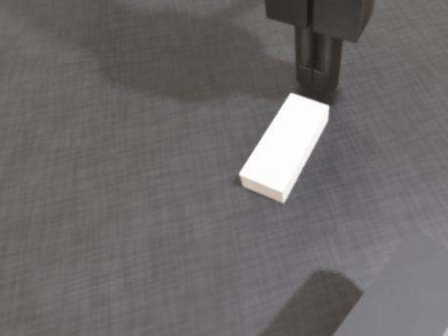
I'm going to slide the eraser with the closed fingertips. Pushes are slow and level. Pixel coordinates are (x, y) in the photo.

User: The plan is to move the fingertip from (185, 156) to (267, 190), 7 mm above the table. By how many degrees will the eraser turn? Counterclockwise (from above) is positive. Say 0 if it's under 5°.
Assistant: 36

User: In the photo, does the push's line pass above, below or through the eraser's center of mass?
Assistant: Below it

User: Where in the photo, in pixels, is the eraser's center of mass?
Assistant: (287, 144)

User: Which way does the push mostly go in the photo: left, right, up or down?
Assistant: right
